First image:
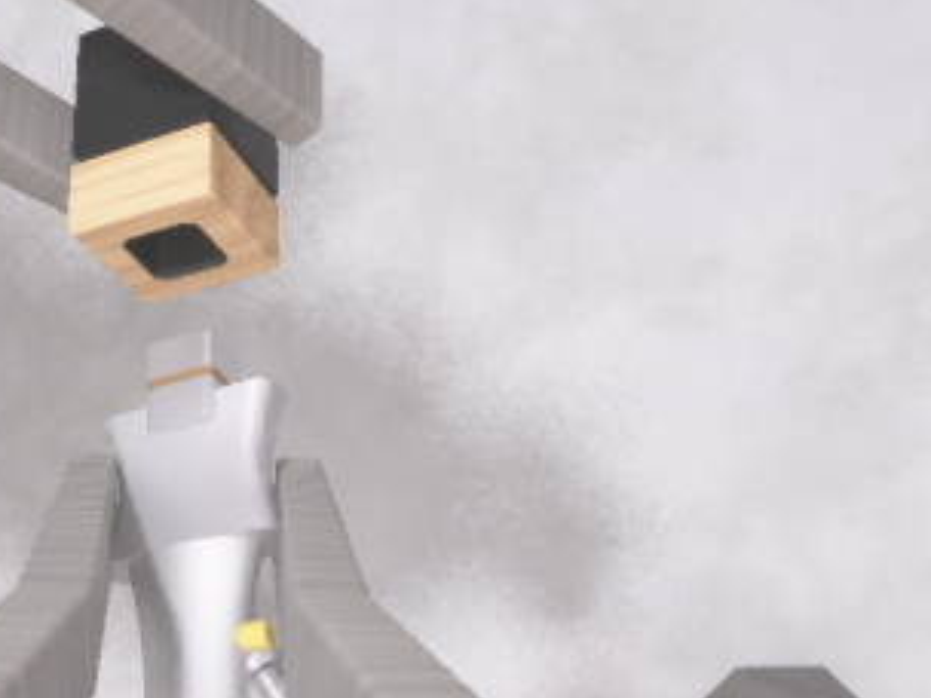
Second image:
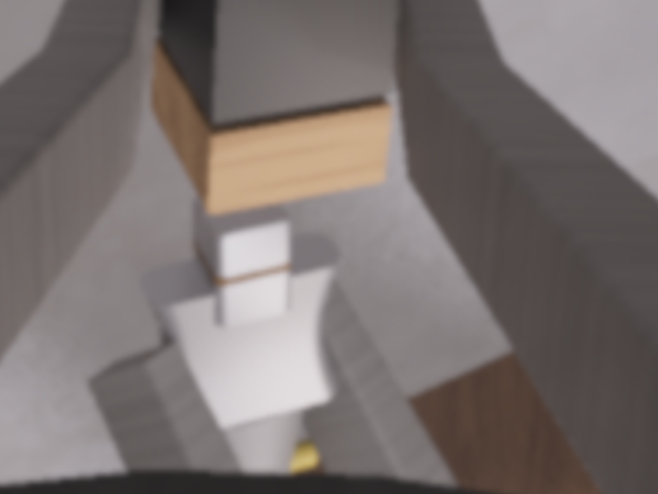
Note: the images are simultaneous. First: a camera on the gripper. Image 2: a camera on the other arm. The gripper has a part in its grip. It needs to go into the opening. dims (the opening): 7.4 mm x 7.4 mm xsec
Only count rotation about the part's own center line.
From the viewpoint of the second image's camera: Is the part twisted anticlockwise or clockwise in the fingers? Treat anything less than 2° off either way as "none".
Clockwise
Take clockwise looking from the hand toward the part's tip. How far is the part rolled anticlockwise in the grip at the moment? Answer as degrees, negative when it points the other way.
28
